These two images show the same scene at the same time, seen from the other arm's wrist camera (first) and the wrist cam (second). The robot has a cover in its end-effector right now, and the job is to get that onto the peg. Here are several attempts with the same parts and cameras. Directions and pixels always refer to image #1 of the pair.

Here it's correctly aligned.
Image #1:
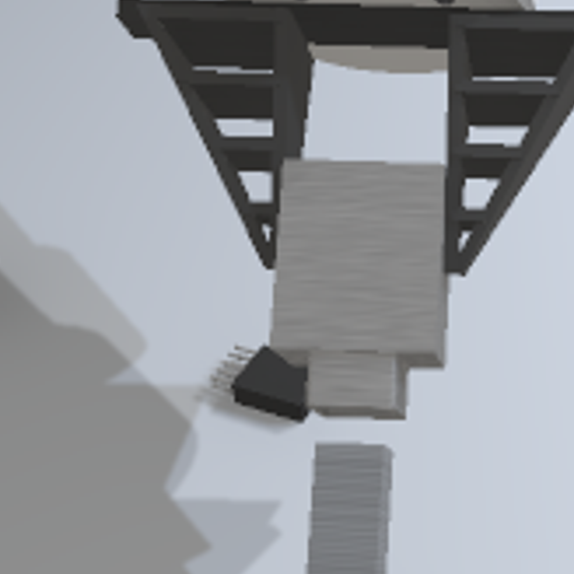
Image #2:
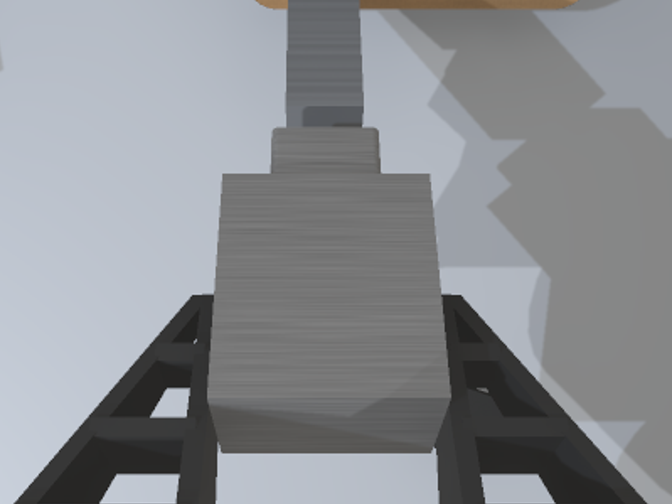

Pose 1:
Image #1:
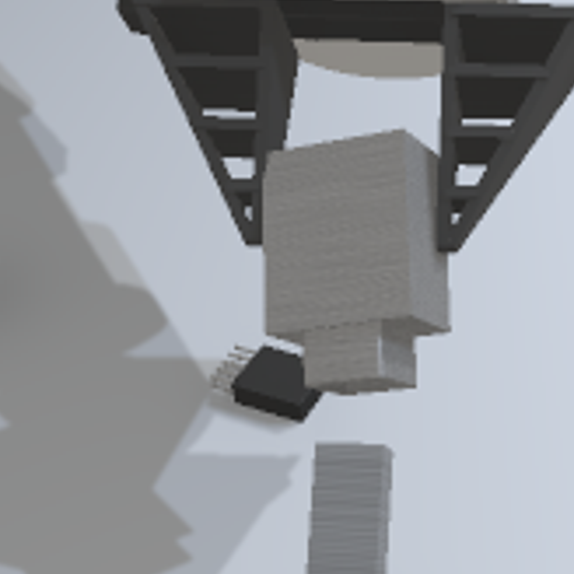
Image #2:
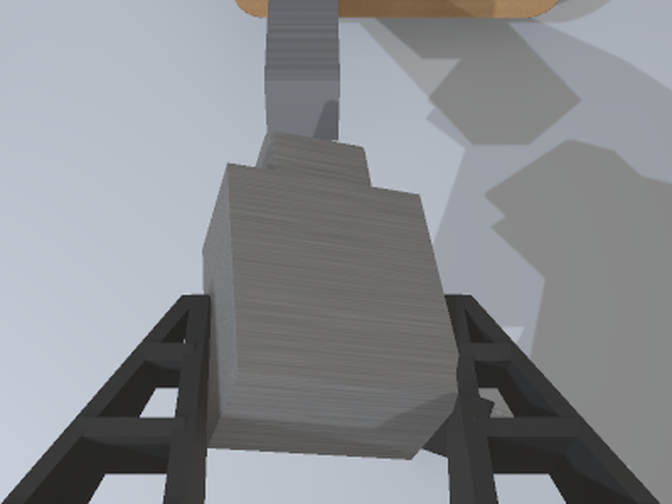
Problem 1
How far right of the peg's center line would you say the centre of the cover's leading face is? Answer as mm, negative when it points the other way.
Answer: +1
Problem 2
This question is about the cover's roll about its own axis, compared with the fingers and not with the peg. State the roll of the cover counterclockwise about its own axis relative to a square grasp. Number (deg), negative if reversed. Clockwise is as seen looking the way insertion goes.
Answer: -17.2
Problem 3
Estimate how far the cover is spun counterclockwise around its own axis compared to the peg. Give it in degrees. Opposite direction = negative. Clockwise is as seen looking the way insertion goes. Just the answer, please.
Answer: -17.2

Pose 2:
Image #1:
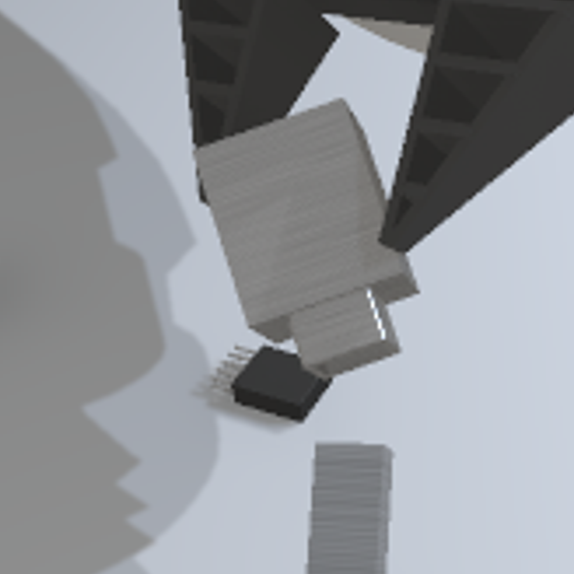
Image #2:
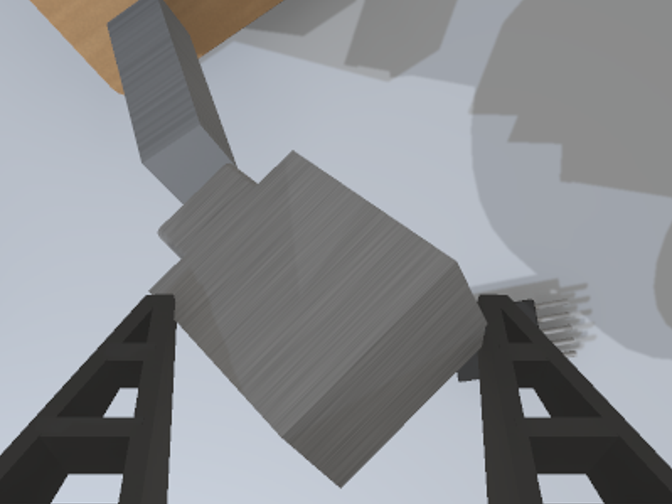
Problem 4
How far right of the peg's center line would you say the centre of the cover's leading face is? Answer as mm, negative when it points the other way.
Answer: -1
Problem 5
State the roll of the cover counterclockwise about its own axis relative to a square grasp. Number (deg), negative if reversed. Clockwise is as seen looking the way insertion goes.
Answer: +30.4
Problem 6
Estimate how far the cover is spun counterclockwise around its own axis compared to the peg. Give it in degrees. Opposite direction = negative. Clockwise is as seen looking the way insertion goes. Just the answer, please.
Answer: -2.7

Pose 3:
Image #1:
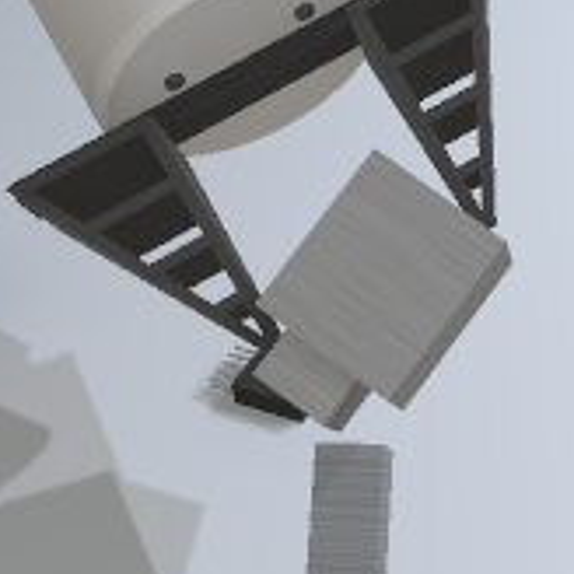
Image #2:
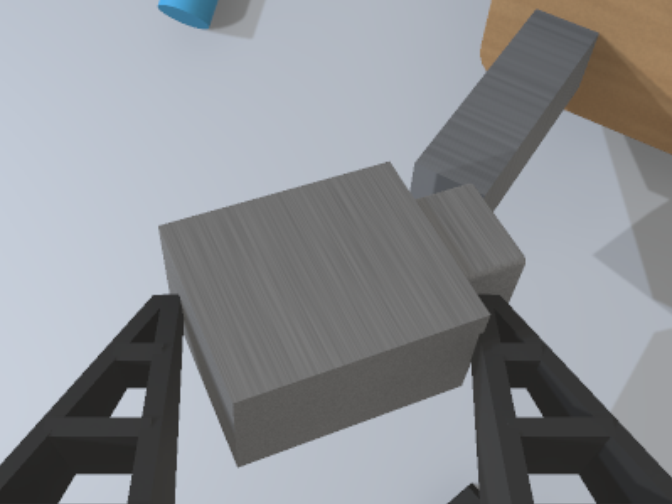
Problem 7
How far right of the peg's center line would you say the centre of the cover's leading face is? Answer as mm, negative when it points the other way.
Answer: -14
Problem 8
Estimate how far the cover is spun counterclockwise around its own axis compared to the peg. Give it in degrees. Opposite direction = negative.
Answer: 0.0

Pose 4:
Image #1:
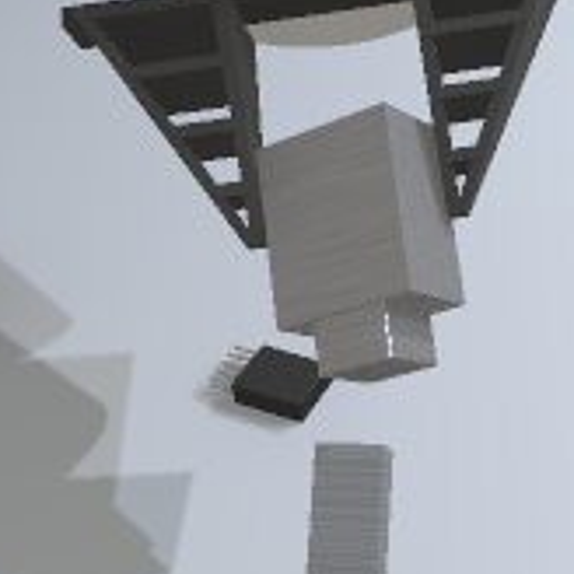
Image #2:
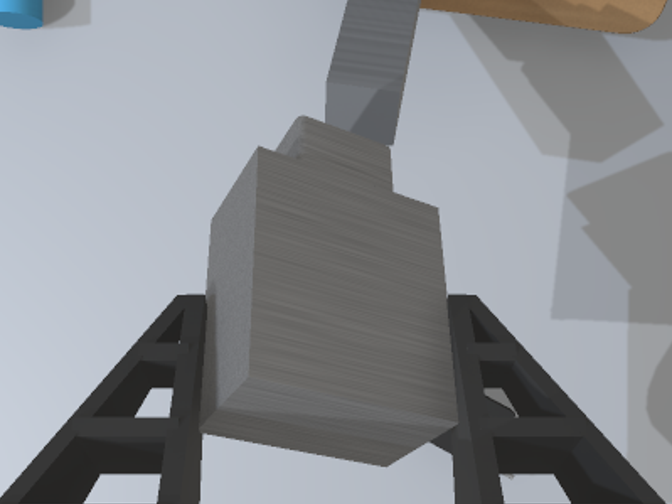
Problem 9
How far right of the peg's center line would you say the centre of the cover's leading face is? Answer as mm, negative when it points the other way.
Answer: +4
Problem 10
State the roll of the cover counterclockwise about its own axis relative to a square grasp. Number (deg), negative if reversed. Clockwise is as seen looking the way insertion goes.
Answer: -26.6
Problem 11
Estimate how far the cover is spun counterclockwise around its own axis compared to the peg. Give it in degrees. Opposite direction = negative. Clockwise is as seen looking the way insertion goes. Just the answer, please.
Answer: -26.6

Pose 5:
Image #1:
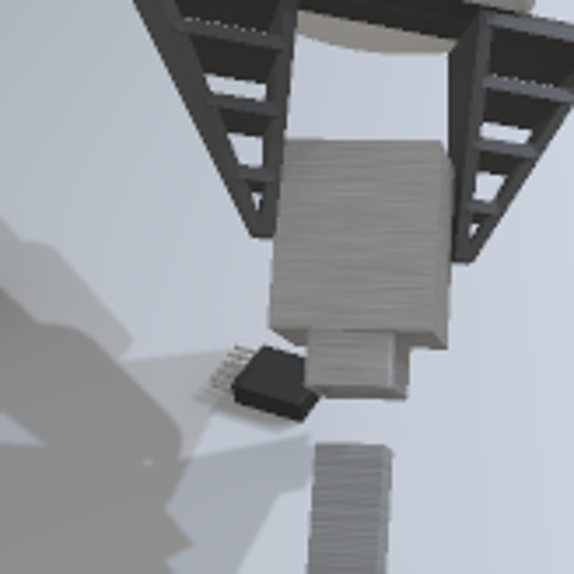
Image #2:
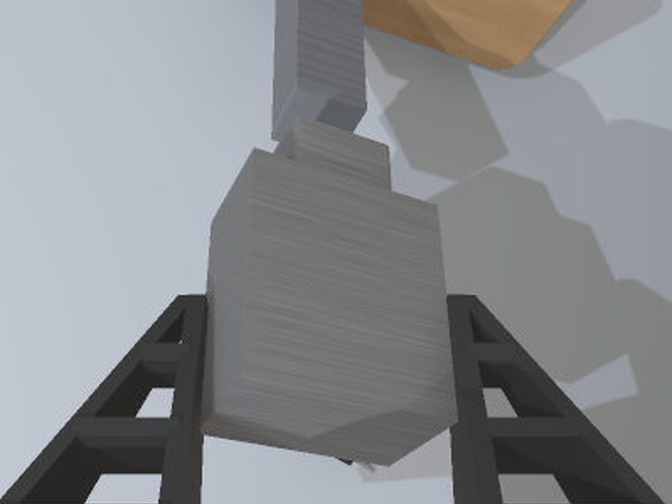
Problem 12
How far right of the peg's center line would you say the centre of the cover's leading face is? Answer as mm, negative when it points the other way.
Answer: 0
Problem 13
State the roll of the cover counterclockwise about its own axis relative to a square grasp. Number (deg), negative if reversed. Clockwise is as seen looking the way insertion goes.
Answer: -24.8
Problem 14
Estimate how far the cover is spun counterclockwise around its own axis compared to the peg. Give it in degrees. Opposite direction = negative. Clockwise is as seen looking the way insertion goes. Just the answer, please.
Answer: -3.0
